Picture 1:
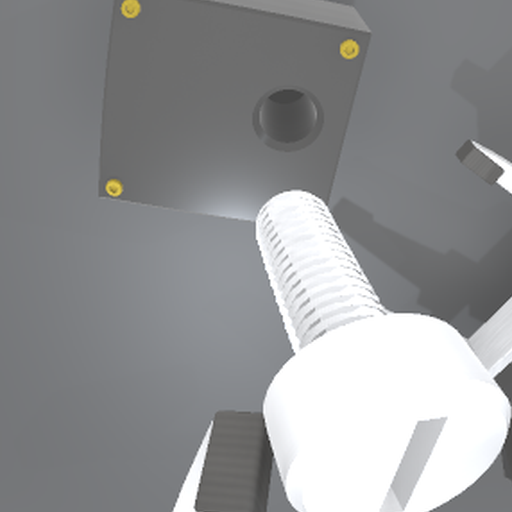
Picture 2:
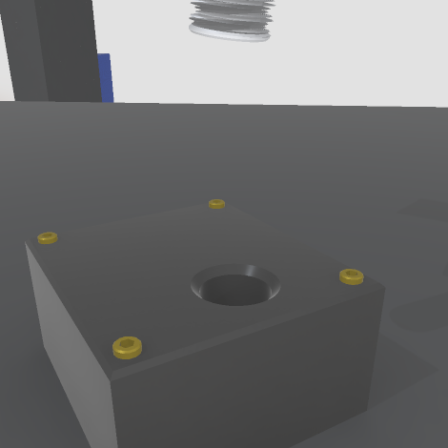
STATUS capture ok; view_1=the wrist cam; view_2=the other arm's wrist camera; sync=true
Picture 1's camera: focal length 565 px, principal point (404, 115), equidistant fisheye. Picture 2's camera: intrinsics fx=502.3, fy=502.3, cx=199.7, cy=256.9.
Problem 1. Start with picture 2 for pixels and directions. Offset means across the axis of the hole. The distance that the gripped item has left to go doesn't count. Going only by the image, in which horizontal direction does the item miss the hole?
Leftward

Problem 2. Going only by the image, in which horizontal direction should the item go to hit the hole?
Rightward

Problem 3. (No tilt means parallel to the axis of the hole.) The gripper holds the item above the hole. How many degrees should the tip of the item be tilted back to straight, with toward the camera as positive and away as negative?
+6°

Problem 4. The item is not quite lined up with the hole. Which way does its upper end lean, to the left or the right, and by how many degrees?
To the right, 8°

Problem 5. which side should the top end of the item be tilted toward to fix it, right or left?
left

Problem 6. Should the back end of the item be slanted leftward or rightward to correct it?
It should be slanted leftward.
